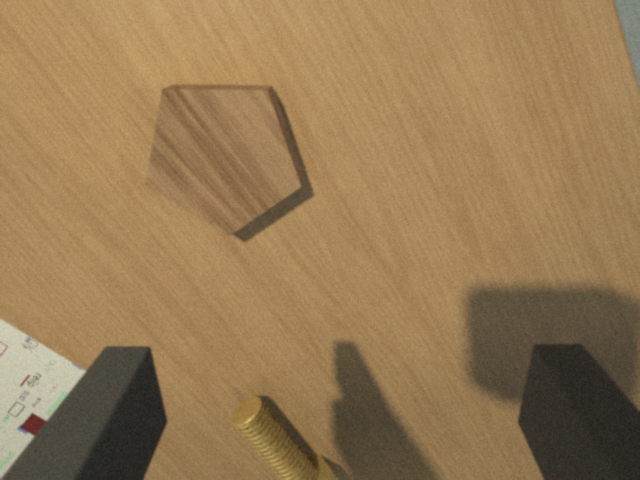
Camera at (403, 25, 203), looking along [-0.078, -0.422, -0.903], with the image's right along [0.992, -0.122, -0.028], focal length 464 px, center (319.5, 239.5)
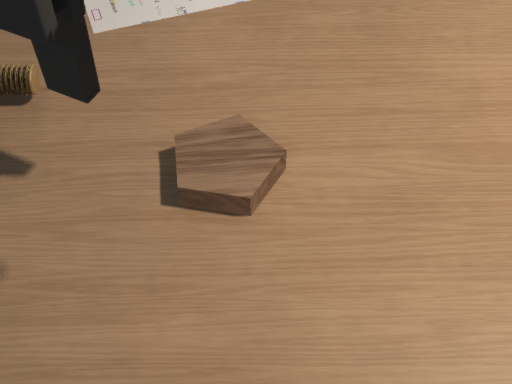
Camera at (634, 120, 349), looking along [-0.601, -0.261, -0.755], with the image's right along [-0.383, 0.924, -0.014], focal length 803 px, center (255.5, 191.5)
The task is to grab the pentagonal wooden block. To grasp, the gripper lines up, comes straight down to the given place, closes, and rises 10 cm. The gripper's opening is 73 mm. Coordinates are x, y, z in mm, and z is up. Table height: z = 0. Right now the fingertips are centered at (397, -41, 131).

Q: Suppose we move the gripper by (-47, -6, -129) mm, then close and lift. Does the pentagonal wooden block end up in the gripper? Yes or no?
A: No

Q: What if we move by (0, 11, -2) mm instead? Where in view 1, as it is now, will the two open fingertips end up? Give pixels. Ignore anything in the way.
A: (148, 339) and (525, 337)

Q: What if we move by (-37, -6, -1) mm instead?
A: (2, 415) and (338, 415)

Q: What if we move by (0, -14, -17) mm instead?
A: (198, 378) and (494, 378)
